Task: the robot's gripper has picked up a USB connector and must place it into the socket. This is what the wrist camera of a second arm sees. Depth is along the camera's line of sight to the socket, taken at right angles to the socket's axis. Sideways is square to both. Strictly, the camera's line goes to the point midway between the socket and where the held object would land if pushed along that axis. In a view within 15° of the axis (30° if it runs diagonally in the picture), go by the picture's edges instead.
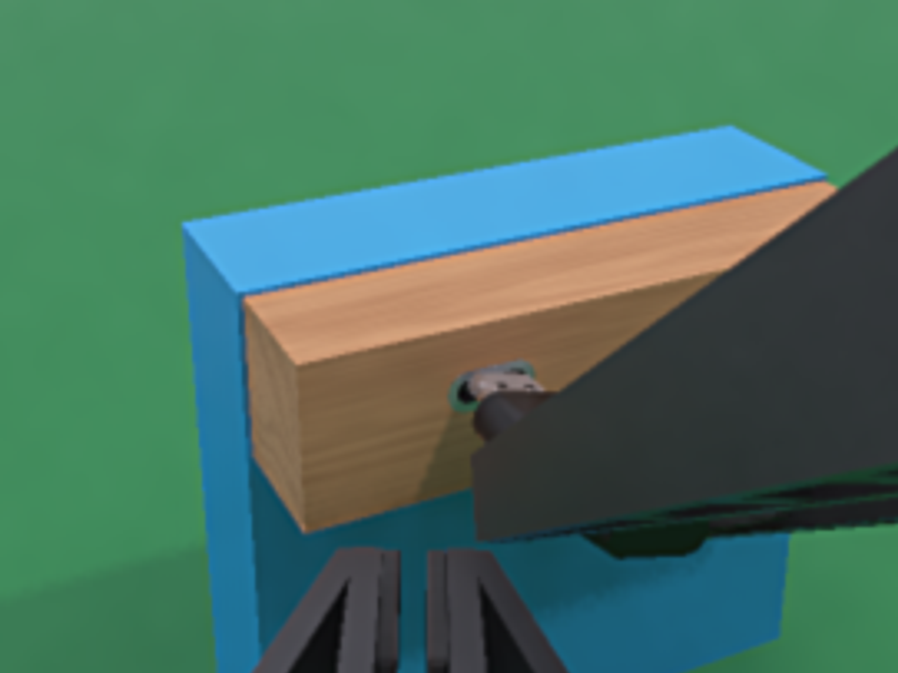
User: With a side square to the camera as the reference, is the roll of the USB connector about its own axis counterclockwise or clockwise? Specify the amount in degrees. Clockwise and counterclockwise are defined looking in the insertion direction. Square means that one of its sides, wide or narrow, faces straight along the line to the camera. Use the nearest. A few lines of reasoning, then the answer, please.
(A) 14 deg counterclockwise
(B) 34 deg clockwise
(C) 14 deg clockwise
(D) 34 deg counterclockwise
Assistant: Across its tip, its midline runs from [495, 392] to [501, 372]
Square to the camera, that would run from [491, 390] to [506, 374]
So it's rolled about 34° counterclockwise
Final answer: D
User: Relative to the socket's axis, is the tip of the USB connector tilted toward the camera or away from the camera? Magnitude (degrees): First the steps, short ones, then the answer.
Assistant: If it were straight, the USB connector would be seen about 40° from end-on
It's seen about 42° from end-on
Its rear end leans 42 - 40 = 2° away from the camera, so its tip points toward the camera
Final answer: Toward, 2 deg
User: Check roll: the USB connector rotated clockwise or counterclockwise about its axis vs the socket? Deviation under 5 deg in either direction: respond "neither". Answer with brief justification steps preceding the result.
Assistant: Across its tip, its midline runs from [495, 392] to [501, 372]
Matched to the socket, that would run from [498, 392] to [499, 372]
So it's rolled about 16° clockwise
Final answer: Clockwise
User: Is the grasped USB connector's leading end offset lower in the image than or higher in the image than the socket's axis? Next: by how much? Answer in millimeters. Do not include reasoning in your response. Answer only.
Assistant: Higher, 0.8 mm
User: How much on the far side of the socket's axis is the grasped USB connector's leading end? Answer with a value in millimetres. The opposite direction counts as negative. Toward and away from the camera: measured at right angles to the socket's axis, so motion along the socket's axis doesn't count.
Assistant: 0.1
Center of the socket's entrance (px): [491, 386]
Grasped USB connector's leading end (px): [498, 382]
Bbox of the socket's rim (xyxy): [457, 368, 525, 403]
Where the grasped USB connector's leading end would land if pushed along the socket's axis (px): [497, 381]
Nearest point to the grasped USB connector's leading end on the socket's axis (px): [492, 387]
